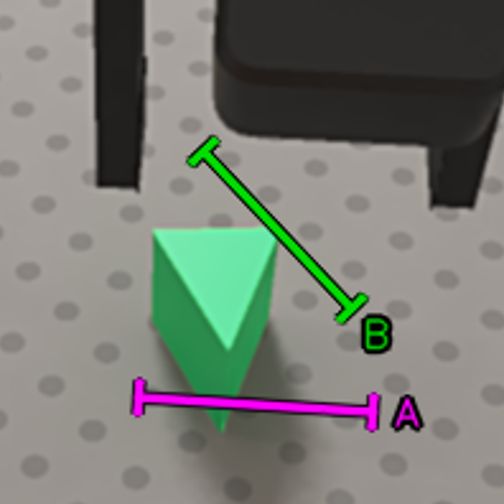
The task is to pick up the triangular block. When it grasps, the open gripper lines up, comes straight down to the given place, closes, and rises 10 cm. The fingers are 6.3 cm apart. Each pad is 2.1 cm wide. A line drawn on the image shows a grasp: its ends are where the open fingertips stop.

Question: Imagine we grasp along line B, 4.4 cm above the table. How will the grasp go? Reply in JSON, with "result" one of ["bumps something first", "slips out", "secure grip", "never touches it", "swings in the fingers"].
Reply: {"result": "never touches it"}
